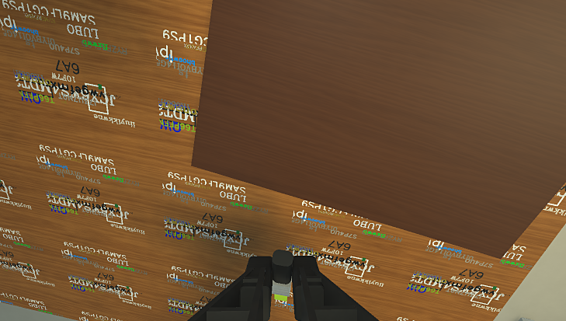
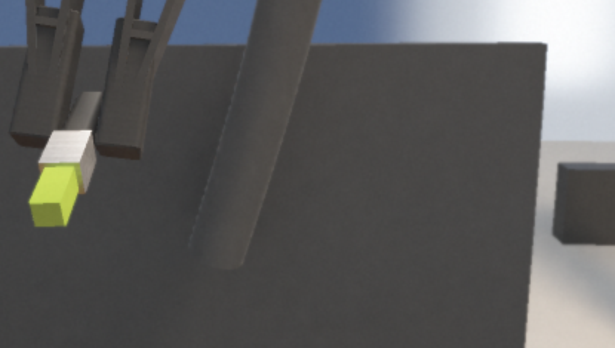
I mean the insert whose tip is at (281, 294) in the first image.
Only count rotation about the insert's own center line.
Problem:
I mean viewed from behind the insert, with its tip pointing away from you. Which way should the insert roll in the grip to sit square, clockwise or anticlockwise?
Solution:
anticlockwise
